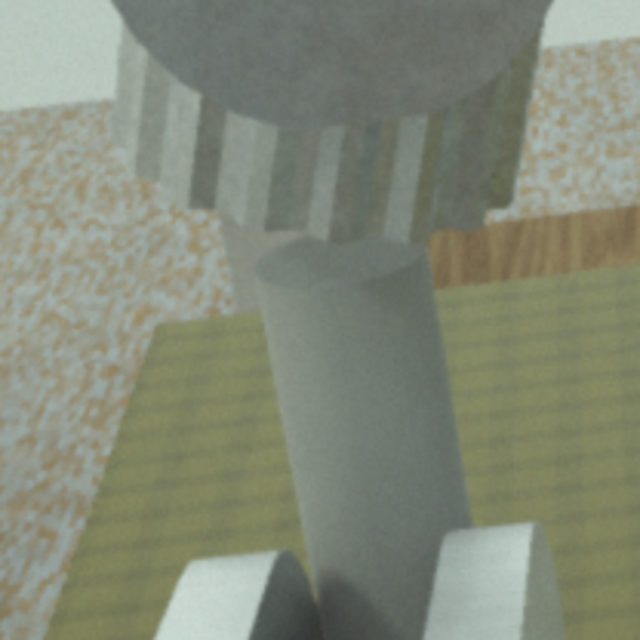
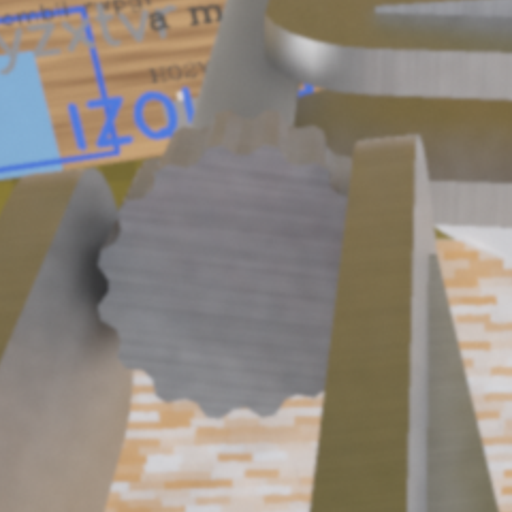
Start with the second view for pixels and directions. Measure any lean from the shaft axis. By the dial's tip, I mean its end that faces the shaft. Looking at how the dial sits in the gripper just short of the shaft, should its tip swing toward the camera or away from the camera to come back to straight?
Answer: Its tip should swing 17.6° toward the camera.

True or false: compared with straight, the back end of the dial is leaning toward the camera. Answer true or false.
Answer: true

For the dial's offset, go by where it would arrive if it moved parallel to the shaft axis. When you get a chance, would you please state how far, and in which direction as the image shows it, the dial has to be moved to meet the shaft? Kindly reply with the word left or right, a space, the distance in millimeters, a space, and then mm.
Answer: left 1.9 mm

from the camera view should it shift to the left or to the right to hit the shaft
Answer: to the left

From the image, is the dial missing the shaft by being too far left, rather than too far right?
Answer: No
